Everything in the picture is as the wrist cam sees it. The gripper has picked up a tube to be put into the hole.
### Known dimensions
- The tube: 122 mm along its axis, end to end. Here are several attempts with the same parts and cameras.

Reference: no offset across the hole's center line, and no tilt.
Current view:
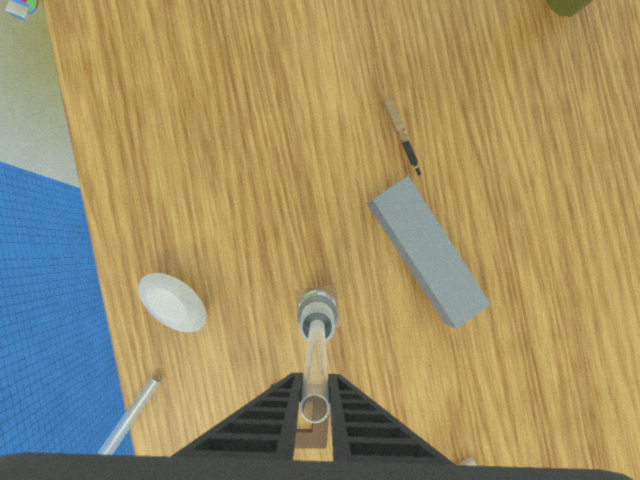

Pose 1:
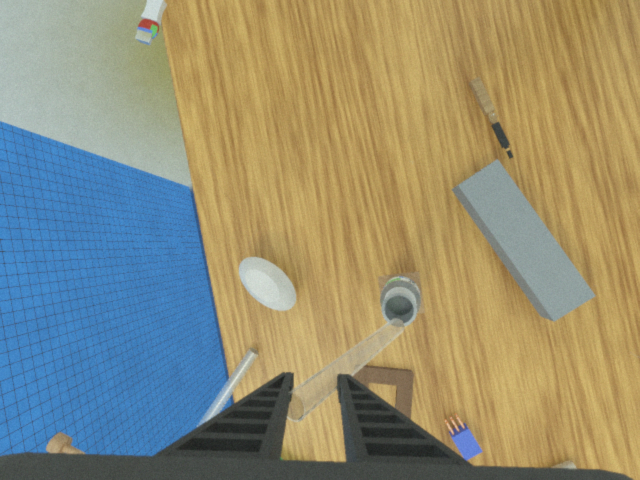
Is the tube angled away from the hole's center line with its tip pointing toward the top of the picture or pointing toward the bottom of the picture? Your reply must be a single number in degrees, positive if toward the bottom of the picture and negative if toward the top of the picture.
-1
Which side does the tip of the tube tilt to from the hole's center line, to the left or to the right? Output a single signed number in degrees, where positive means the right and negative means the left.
15
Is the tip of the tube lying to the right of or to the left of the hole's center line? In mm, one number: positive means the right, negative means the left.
-1
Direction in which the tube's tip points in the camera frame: [0.48, -0.03, 0.88]

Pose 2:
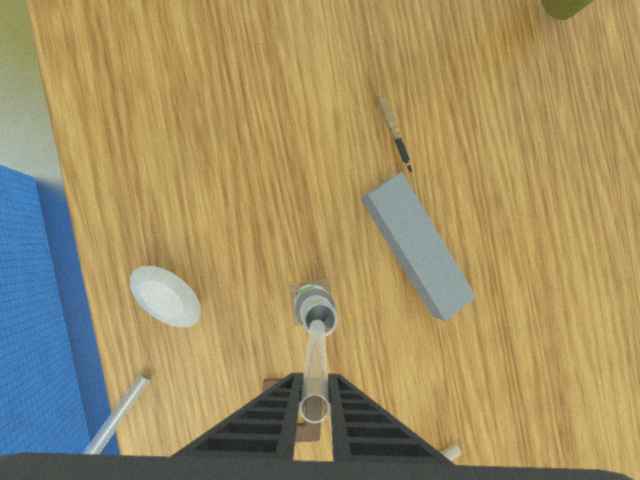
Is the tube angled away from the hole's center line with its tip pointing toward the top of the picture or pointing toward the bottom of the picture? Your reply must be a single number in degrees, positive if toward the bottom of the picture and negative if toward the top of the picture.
0
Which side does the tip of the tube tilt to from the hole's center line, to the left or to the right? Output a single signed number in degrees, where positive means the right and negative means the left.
6
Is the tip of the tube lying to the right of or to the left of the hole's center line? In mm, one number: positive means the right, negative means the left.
-2
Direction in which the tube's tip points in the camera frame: [0.00, 0.01, 1.00]

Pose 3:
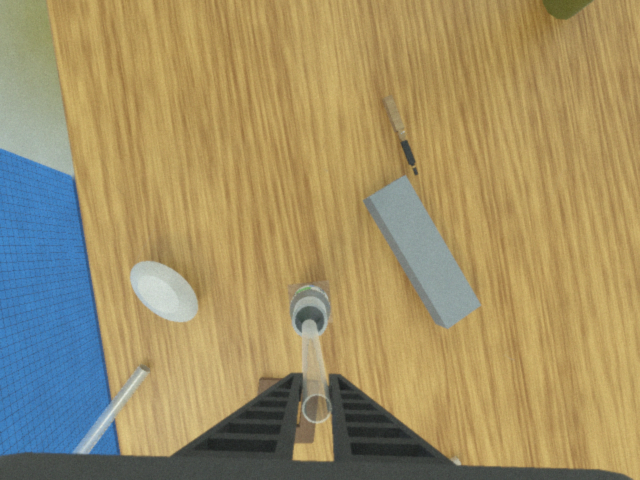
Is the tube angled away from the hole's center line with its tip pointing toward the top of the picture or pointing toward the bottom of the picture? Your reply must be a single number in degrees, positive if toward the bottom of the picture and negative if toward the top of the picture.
0
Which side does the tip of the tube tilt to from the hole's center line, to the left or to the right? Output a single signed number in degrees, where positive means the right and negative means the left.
-2
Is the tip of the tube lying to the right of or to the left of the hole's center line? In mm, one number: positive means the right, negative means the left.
0
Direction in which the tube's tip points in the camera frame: [-0.05, 0.01, 1.00]

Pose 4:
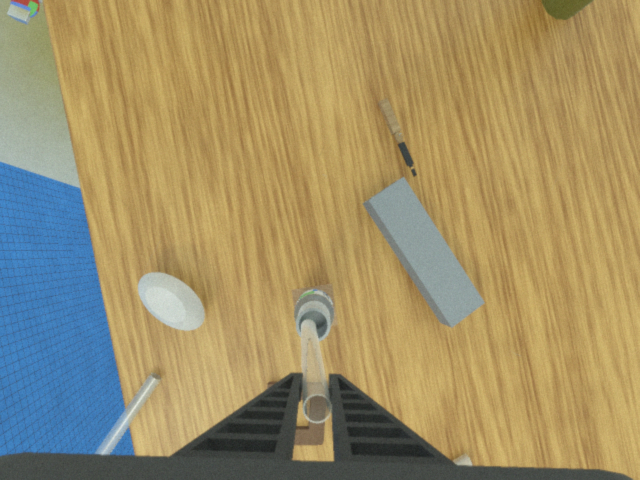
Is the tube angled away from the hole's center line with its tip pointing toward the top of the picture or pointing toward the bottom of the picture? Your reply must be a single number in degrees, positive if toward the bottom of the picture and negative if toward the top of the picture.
0
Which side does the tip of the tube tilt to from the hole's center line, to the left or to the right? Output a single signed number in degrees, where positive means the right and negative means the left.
-3
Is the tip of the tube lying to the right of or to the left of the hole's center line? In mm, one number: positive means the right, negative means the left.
-3
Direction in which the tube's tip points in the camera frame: [-0.06, 0.01, 1.00]

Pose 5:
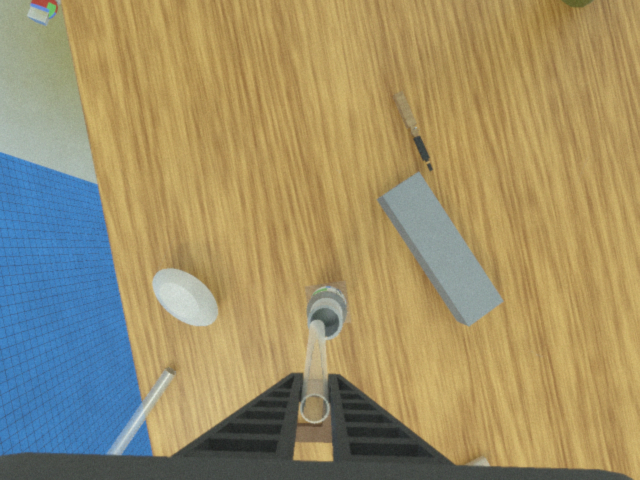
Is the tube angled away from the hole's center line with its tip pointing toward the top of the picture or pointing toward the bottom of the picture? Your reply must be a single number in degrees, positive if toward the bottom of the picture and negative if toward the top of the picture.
1
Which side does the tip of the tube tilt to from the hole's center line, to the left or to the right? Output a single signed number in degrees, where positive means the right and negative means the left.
-3
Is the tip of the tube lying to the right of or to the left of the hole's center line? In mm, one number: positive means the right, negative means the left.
-5
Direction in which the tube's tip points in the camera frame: [0.00, 0.01, 1.00]

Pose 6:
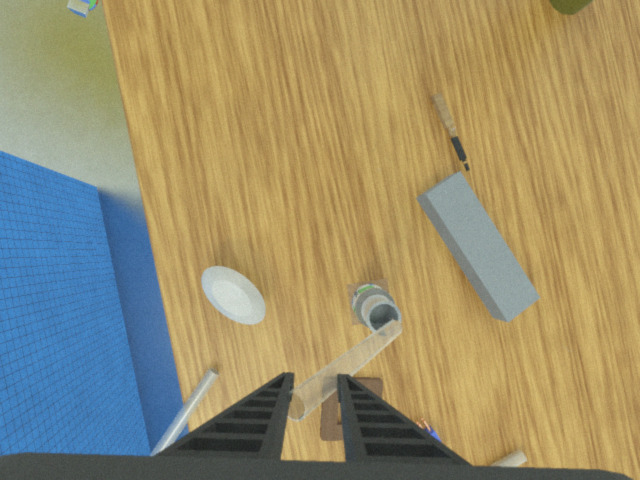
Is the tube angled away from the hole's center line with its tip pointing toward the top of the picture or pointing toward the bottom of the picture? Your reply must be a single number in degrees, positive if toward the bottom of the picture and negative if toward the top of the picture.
-1
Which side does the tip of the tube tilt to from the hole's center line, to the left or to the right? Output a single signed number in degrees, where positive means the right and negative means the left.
28
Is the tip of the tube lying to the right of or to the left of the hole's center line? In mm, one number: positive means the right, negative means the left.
4
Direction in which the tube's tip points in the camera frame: [0.47, -0.01, 0.88]

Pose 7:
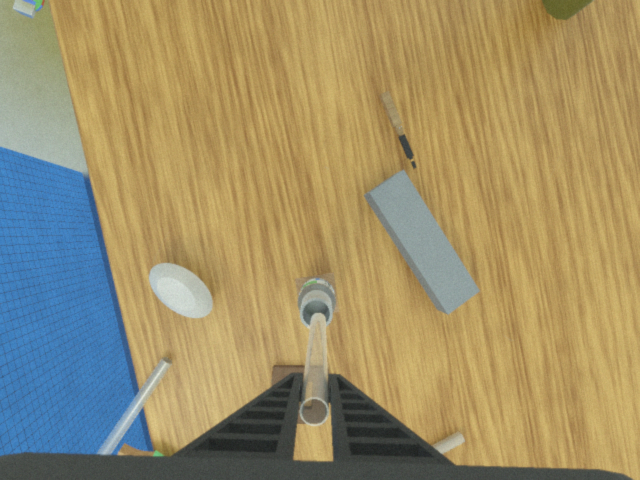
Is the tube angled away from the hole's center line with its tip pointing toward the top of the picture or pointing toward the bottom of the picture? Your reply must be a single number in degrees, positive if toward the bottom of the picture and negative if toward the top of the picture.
0
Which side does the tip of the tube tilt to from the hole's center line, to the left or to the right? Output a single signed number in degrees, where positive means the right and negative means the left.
0
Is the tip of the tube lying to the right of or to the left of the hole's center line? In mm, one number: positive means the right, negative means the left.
2
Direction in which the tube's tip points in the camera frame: [0.01, -0.04, 1.00]
